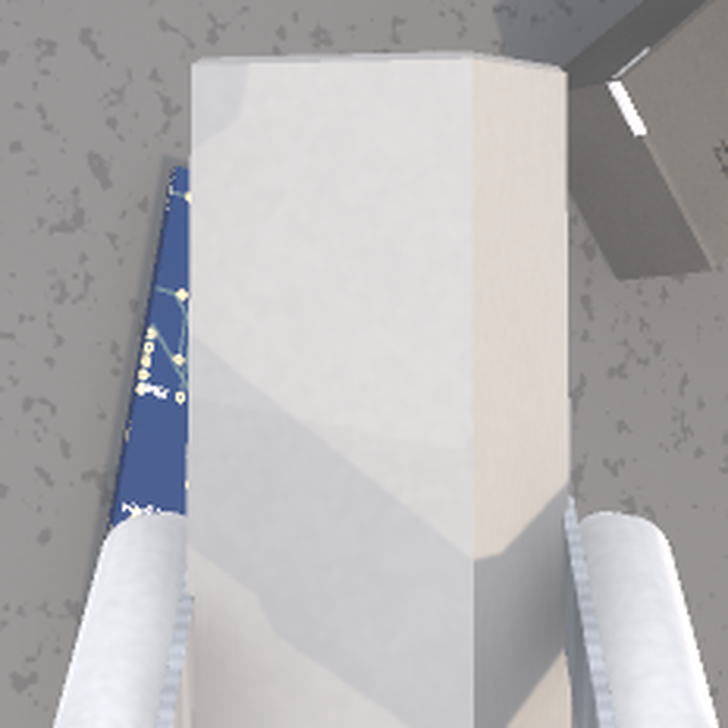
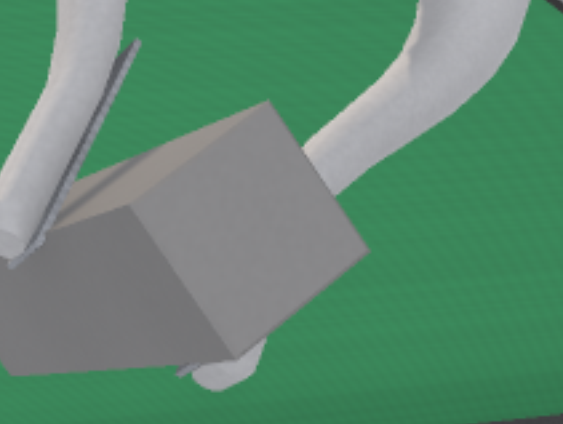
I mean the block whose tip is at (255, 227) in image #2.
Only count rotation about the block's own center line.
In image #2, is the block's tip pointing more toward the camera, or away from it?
Toward

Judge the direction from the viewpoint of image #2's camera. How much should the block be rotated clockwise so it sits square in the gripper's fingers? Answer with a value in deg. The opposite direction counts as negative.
-22.6

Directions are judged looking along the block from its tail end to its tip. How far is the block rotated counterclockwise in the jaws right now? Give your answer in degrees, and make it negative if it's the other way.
22.6

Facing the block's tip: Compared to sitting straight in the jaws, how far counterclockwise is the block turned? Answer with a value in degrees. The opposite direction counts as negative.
-22.6
